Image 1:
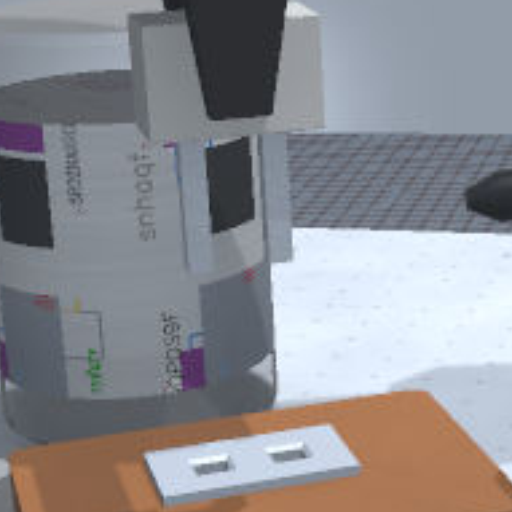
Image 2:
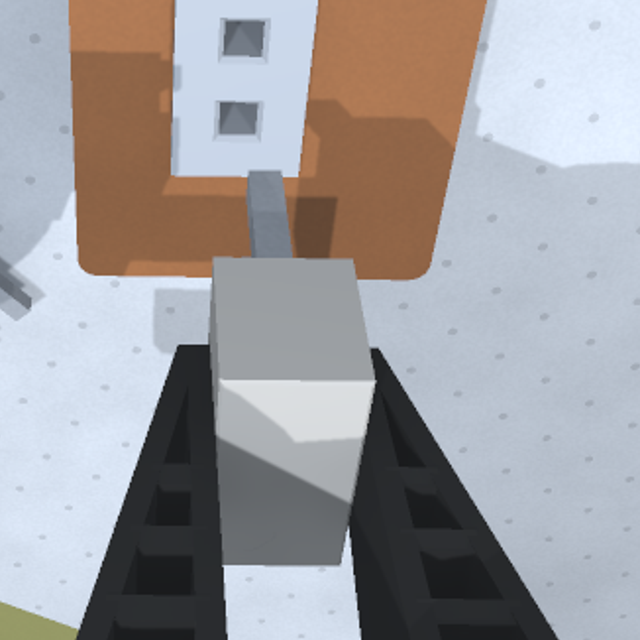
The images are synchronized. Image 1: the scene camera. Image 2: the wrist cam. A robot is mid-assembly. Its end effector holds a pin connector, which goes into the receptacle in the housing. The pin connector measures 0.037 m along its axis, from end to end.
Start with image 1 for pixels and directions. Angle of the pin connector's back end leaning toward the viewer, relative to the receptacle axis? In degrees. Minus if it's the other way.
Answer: 0
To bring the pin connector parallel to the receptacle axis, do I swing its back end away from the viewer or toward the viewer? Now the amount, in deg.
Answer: 0 degrees
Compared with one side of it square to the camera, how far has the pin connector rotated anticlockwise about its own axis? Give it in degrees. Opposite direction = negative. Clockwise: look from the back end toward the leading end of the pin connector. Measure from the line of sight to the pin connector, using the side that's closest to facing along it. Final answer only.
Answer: 11
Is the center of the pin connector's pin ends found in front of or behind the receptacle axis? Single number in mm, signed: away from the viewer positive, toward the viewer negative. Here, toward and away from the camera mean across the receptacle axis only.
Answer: -0.6
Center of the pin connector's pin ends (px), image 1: (239, 264)
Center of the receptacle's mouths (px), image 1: (250, 458)
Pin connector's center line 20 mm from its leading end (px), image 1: (230, 132)
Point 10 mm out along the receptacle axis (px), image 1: (246, 397)
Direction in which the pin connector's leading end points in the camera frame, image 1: [0.02, 0.96, 0.29]
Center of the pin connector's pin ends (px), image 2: (259, 227)
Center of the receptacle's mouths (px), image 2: (241, 82)
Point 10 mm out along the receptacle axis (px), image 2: (244, 124)
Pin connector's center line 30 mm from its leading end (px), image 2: (278, 422)
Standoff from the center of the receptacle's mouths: 31.4 mm
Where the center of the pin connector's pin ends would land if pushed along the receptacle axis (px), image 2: (245, 81)
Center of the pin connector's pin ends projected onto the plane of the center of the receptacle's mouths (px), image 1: (252, 459)
